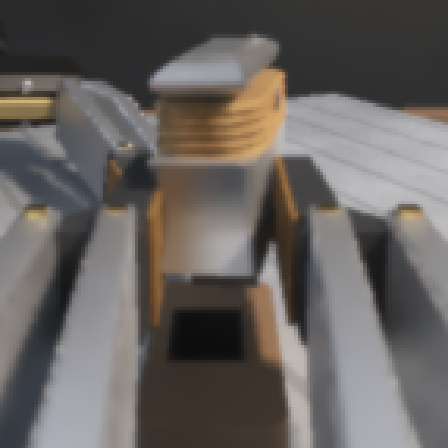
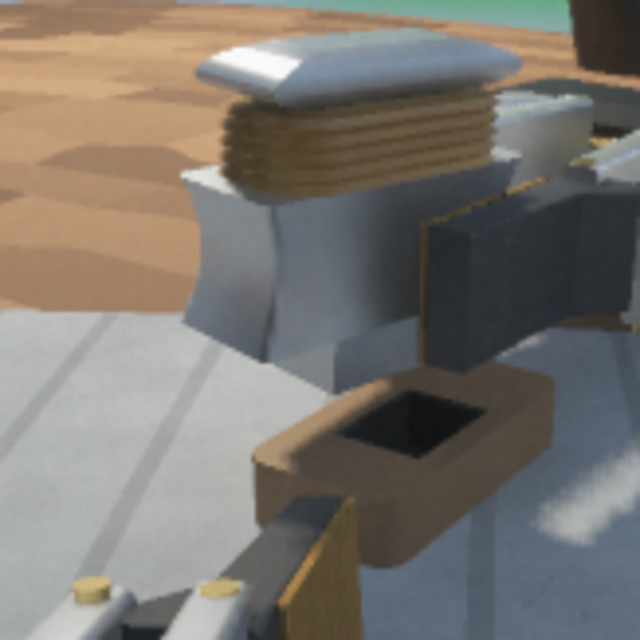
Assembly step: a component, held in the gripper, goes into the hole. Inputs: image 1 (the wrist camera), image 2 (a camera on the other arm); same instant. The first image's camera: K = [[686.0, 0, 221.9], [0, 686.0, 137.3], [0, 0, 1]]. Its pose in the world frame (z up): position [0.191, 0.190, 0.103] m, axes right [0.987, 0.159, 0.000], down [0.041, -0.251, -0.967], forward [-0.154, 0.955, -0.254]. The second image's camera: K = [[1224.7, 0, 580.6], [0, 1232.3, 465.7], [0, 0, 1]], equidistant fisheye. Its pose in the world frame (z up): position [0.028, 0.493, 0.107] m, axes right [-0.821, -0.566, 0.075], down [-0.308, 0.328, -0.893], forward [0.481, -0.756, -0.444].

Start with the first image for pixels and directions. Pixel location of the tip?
x=234, y=266
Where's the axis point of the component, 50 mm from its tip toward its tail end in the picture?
x=224, y=73
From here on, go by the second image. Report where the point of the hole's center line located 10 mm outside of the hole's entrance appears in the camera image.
x=414, y=370
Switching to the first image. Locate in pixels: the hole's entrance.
x=207, y=333
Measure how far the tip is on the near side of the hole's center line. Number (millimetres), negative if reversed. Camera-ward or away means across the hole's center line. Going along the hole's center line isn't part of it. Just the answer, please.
-10
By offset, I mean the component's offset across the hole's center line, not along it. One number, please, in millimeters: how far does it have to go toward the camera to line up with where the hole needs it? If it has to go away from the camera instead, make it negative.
+10 mm
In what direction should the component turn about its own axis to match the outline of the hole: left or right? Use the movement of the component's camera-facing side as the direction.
Right
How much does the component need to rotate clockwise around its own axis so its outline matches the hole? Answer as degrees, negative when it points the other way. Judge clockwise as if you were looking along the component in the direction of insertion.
-12
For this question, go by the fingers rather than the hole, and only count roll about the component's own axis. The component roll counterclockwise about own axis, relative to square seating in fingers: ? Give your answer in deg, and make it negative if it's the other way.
-12
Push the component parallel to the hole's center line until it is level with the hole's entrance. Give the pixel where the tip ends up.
x=234, y=312
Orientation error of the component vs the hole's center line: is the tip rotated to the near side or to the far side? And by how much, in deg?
0 deg
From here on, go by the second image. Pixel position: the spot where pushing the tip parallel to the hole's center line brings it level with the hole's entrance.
x=350, y=432
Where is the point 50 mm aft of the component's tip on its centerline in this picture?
x=367, y=79
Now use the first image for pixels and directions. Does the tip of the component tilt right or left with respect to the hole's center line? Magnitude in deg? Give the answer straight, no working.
Right, 3 deg
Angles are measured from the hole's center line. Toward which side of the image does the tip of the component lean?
Right
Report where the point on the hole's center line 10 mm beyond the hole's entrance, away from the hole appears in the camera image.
x=207, y=296
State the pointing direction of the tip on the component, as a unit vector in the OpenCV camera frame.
[0.05, 0.97, 0.25]
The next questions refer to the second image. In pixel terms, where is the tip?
x=350, y=364
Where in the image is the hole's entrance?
x=413, y=421
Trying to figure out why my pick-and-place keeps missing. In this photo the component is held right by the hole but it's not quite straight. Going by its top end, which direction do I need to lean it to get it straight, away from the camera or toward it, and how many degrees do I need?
Away from the camera, 2°
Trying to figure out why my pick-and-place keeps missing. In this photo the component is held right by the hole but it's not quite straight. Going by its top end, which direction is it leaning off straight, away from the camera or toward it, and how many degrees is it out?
Toward the camera, 2°
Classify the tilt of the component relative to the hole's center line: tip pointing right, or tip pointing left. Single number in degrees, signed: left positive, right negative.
2
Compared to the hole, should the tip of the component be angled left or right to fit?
Right.
